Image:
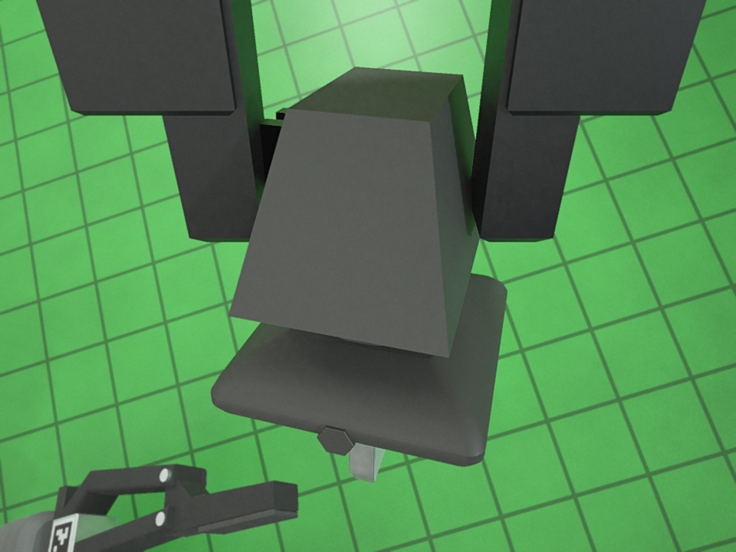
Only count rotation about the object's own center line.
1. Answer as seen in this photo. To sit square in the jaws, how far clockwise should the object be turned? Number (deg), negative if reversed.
-16
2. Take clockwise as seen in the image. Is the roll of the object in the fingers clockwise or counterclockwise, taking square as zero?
clockwise
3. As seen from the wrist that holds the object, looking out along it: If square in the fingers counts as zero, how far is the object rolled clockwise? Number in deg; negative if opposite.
16
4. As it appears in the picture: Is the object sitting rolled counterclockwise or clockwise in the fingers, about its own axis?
clockwise
